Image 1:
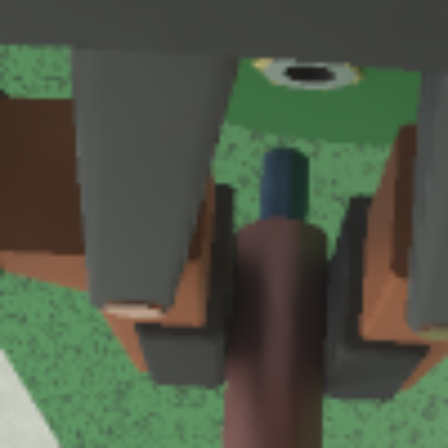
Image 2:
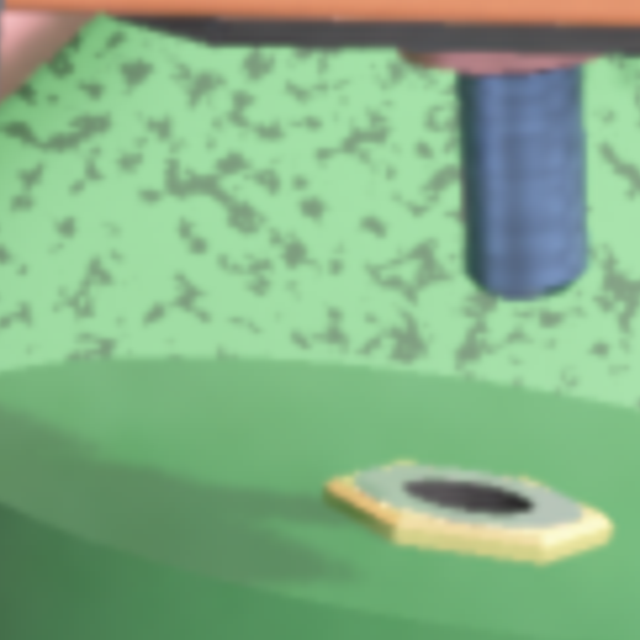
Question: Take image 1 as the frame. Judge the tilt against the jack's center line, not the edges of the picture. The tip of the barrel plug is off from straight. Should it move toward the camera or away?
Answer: toward

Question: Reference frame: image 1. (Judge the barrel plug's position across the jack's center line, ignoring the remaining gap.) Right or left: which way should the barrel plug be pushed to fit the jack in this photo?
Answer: It should be pushed to the right.

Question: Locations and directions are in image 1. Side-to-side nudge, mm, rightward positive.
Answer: 2 mm
